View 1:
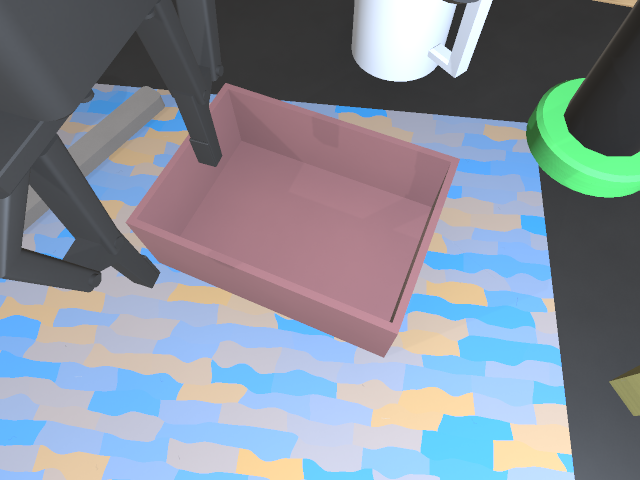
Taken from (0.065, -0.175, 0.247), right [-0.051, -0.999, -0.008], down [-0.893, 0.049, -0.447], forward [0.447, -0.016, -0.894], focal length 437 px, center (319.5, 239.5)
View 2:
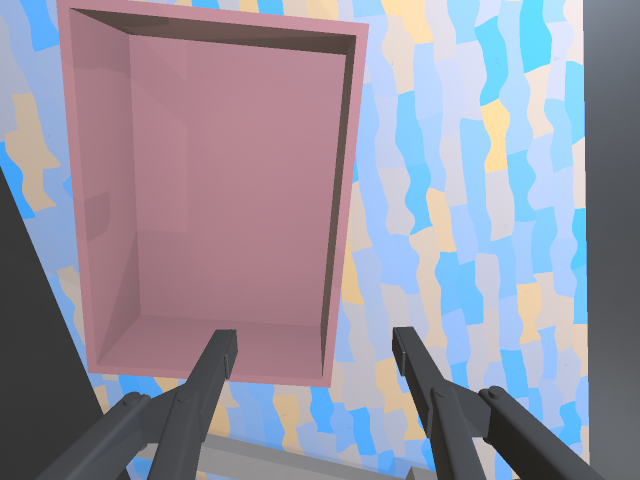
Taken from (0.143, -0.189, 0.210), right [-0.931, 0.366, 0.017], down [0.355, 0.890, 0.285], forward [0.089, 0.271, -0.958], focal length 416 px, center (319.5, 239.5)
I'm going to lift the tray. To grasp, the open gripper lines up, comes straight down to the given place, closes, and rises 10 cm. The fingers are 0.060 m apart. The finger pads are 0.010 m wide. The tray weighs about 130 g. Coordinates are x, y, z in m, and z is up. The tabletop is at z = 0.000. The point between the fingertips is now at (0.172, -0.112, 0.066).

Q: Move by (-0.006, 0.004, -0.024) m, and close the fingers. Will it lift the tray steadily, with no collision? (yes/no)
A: yes

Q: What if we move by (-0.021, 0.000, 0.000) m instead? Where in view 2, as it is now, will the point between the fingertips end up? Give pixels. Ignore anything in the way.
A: (365, 321)

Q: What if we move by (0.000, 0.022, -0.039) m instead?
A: (330, 334)

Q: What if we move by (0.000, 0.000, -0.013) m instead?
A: (315, 324)

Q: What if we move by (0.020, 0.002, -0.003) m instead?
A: (269, 356)

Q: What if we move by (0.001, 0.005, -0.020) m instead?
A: (316, 325)

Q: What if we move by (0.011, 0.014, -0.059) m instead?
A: (305, 310)
